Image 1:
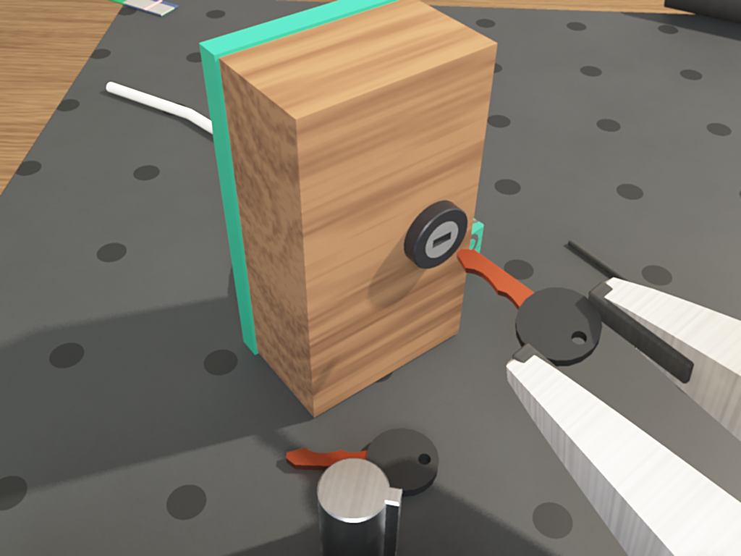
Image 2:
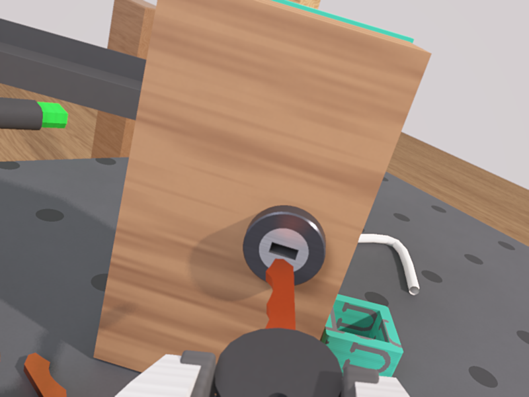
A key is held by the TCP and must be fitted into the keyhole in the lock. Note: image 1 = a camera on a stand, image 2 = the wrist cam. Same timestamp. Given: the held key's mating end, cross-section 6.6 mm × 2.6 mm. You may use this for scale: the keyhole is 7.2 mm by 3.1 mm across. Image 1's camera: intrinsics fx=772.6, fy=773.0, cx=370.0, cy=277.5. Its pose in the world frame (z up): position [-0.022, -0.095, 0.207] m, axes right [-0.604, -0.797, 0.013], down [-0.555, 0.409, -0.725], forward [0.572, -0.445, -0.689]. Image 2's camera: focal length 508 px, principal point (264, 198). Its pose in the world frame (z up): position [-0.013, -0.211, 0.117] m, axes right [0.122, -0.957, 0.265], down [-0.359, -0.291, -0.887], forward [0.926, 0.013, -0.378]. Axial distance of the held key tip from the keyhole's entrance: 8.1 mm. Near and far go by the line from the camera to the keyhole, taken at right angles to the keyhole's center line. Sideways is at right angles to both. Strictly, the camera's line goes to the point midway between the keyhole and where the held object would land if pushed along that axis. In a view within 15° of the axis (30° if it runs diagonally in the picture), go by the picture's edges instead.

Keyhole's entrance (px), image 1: (441, 239)
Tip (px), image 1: (458, 253)
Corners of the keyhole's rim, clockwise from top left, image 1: (433, 240), (451, 231), (450, 239), (432, 248)
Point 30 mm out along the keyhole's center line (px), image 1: (513, 297)
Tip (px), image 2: (279, 263)
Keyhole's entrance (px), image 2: (283, 251)
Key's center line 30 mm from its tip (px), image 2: (278, 355)
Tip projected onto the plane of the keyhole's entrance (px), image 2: (282, 247)
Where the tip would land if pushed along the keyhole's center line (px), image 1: (440, 238)

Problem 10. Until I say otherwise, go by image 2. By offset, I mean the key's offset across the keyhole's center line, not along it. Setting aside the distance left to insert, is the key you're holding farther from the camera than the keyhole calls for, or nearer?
Nearer

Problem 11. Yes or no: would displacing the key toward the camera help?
No

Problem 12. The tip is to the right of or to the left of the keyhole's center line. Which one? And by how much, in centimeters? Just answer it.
Left, 0.05 cm

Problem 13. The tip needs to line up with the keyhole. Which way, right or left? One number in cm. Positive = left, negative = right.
-0.05

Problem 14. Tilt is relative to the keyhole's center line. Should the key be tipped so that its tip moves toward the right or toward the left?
Its tip should move toward the right.

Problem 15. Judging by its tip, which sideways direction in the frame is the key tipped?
Left

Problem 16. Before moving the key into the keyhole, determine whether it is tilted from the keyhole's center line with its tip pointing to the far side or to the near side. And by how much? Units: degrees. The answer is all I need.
Near side, 5 degrees

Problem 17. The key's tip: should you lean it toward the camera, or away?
away

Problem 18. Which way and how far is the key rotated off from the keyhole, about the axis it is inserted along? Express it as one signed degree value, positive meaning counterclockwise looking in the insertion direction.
+14°

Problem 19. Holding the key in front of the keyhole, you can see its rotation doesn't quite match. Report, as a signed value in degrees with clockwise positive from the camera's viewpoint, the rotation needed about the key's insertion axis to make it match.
+14 degrees

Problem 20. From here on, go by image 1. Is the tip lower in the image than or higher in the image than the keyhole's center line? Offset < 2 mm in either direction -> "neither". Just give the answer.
neither
